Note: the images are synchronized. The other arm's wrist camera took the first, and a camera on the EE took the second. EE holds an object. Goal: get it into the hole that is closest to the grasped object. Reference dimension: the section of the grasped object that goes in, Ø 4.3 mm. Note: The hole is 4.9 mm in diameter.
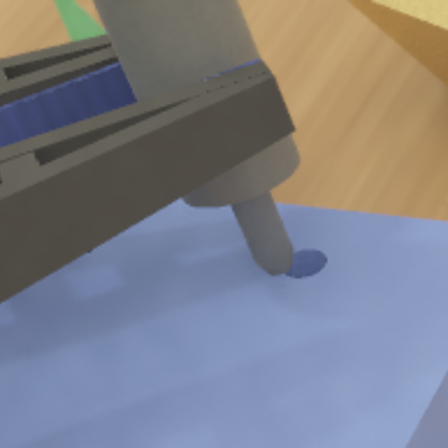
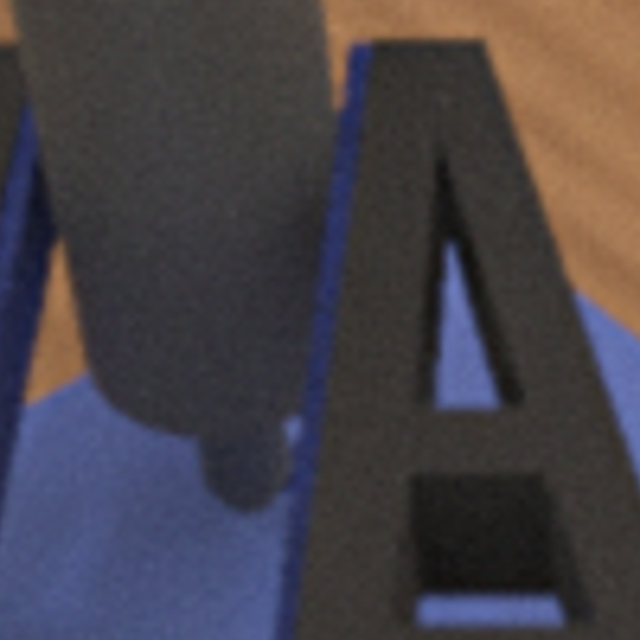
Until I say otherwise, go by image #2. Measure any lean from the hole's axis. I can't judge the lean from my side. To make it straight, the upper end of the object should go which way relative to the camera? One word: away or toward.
away
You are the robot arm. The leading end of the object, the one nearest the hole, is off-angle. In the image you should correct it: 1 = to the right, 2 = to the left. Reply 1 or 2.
2
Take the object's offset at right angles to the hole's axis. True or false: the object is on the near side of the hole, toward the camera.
True
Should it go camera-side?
No.
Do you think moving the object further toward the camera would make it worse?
Yes
